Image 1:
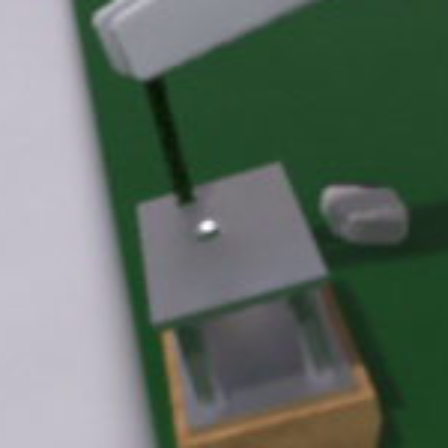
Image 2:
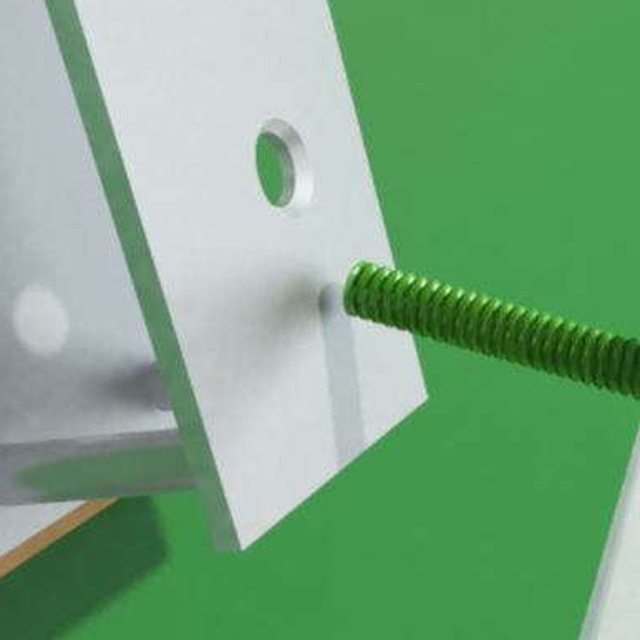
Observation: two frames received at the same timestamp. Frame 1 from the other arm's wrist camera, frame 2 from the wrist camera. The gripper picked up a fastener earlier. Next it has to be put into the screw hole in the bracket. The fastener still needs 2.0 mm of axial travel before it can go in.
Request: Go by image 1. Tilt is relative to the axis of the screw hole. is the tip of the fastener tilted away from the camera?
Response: no
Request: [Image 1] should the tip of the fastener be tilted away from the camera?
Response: yes
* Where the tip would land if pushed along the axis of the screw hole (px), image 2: [333, 290]
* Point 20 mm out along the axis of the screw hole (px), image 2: [514, 135]
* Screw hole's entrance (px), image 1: [206, 231]
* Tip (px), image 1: [187, 205]
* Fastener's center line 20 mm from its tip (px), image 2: [579, 352]
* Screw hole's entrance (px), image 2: [284, 168]
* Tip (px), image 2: [355, 287]
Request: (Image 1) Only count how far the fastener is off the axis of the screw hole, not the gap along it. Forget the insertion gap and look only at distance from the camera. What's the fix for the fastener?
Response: Move it toward the camera.
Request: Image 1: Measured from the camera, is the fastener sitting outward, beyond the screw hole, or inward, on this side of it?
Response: Outward
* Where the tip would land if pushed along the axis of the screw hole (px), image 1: [190, 214]
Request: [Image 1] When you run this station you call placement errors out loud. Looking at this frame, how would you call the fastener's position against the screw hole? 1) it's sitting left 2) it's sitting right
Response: 1
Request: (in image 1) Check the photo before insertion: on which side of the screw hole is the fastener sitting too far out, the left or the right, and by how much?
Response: The left, 2.1 mm
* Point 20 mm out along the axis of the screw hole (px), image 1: [178, 141]
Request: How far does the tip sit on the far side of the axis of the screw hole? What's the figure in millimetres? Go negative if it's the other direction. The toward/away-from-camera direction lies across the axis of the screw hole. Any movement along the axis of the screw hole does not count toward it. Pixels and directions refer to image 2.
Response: 4.2
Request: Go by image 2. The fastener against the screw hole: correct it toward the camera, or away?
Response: toward the camera
